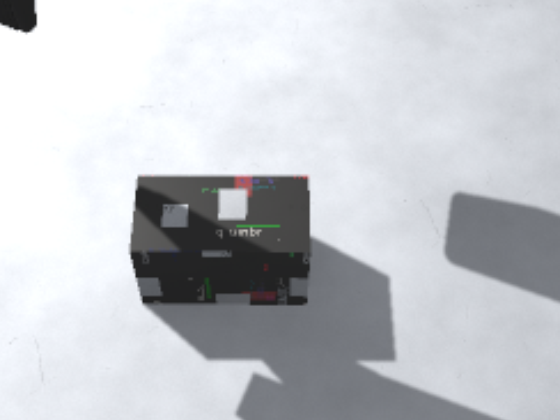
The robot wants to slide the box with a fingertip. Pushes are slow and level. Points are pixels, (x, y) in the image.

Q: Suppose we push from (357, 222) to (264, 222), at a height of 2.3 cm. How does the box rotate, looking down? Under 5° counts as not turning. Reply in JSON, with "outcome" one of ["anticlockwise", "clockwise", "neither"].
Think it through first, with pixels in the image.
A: In the image, it goes mostly left.
The center of mass is at (223, 241).
The push's line passes above the center of mass.
Pushing left, above the center of mass, turns it counterclockwise.
Answer: {"outcome": "anticlockwise"}
